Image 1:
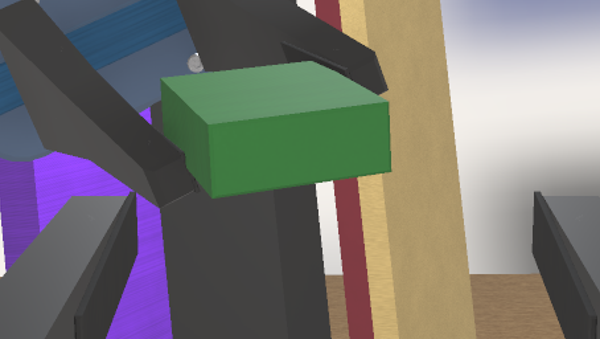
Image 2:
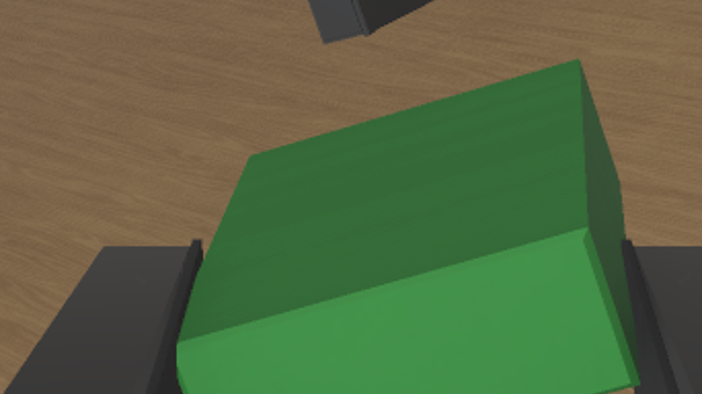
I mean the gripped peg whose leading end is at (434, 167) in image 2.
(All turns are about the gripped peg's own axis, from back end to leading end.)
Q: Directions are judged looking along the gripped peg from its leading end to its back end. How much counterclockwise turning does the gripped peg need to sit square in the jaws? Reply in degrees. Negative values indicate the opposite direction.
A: 19
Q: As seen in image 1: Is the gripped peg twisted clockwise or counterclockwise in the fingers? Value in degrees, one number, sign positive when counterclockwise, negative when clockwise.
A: -19
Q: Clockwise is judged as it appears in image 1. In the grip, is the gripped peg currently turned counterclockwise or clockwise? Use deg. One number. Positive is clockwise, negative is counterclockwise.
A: 19
